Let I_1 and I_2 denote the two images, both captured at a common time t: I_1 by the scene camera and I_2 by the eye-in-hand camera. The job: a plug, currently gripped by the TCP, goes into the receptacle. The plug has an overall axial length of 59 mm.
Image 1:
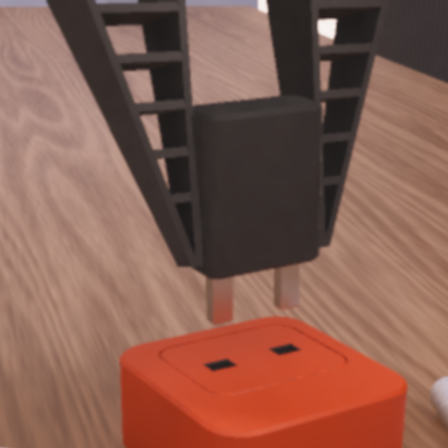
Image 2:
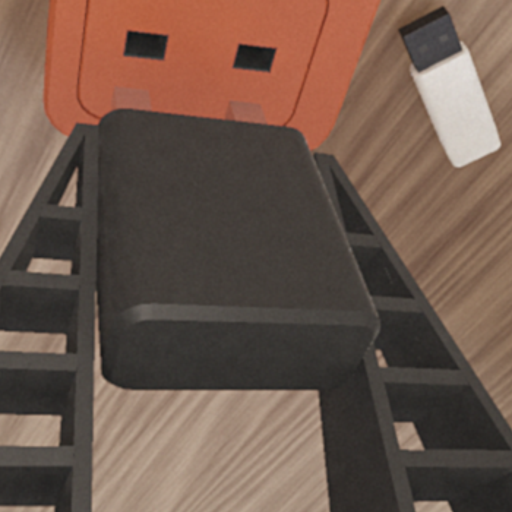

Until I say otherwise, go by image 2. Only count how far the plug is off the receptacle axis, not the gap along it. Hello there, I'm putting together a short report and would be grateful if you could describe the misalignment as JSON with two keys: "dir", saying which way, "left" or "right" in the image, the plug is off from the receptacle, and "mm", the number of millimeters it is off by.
{"dir": "left", "mm": 4.8}
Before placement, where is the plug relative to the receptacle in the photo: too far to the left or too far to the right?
It's too far to the left.
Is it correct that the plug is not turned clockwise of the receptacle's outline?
No
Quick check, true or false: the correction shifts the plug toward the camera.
True
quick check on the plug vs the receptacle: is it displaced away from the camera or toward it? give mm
away from the camera, 3.5 mm
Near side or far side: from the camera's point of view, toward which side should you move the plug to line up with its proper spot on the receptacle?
Near side
